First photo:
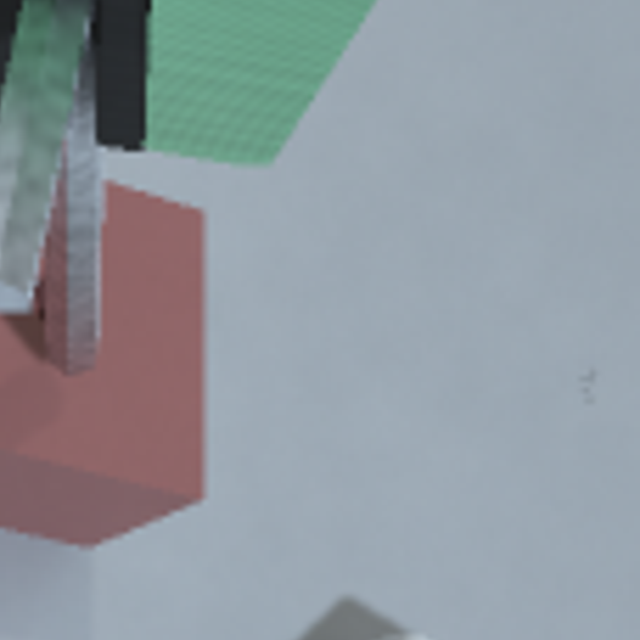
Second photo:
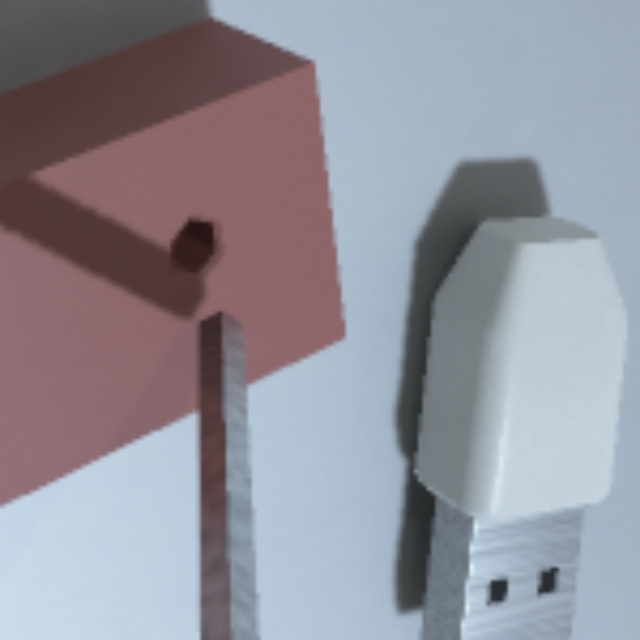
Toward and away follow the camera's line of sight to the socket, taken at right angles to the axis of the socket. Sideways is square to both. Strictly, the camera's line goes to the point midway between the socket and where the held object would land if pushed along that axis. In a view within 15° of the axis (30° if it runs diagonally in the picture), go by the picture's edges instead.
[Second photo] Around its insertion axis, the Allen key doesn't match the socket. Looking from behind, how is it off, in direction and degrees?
Clockwise by 9°

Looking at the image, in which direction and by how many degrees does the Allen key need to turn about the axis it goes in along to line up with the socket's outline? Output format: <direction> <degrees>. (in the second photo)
counterclockwise 9

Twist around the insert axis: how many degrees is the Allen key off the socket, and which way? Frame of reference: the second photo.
9°, clockwise

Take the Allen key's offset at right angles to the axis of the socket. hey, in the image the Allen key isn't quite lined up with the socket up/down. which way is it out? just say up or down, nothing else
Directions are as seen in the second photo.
down

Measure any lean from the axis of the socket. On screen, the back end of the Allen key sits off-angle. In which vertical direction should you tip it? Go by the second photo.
Up

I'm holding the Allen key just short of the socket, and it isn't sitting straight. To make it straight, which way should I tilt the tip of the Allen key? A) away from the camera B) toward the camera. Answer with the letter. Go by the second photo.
B

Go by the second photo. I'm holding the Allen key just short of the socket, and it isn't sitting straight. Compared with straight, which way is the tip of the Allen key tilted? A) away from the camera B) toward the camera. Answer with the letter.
A

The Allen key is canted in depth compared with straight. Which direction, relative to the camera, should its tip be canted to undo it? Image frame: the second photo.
Toward the camera
